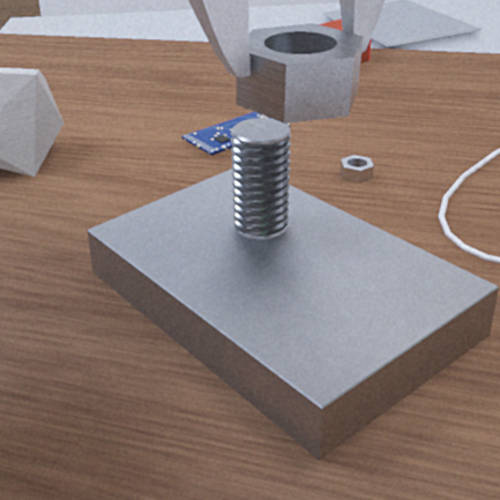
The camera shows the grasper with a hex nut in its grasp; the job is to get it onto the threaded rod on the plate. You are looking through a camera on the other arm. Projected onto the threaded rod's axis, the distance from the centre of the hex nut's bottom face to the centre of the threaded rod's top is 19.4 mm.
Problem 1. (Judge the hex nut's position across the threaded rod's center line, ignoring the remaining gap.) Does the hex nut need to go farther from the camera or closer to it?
Farther from the camera, by 21.3 mm.
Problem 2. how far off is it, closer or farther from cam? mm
closer, 21.3 mm
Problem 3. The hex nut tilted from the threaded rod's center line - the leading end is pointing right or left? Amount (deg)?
Left, 1.1 deg
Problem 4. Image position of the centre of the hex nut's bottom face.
(297, 98)
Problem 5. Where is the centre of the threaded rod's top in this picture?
(260, 129)
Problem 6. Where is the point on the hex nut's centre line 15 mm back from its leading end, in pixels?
(299, 49)
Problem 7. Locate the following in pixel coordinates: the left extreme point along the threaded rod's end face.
(233, 129)
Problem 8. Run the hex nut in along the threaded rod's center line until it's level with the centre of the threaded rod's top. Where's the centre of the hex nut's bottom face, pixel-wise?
(295, 158)
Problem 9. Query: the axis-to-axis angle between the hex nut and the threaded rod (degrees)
1.2 deg
